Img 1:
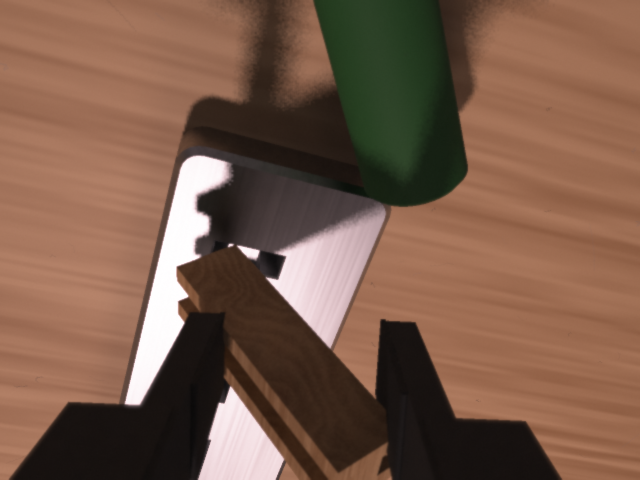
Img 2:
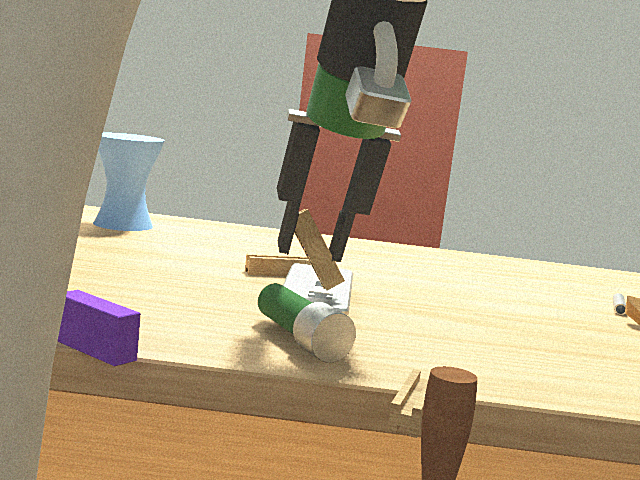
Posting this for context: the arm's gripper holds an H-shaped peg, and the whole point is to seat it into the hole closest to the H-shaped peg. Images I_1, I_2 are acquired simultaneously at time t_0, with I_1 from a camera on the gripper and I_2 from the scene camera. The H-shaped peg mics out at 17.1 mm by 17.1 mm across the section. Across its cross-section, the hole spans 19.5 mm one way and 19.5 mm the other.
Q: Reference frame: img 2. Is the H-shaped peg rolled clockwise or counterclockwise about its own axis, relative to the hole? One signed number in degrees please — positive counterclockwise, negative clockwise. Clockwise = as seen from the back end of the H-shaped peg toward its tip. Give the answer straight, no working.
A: 15
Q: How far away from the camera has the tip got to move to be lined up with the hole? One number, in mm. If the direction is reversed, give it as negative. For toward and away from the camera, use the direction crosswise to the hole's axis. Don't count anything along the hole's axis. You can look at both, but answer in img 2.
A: 5.2
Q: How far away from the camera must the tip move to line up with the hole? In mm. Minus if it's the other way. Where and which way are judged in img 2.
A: 5.2
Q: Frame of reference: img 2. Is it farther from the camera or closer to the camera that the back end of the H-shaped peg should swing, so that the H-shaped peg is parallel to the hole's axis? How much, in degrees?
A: 1 degree closer
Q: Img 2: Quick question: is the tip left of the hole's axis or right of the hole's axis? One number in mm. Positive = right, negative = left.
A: 10.1
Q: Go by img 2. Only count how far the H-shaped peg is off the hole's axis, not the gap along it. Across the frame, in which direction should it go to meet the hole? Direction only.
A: left
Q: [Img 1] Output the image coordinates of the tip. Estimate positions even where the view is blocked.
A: (206, 279)
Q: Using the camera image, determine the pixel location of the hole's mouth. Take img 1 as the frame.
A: (241, 277)
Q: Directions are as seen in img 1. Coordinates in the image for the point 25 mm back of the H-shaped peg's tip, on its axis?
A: (257, 342)
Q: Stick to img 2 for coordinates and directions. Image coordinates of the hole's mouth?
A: (320, 295)
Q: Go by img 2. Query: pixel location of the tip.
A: (334, 284)
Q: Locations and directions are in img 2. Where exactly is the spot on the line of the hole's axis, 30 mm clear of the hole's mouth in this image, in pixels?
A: (324, 260)
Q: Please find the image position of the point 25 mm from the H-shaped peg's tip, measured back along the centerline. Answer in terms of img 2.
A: (320, 258)
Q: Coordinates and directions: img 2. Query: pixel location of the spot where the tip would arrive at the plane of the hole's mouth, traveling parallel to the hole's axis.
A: (332, 298)
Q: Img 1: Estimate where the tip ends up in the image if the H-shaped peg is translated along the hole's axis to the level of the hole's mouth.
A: (209, 255)
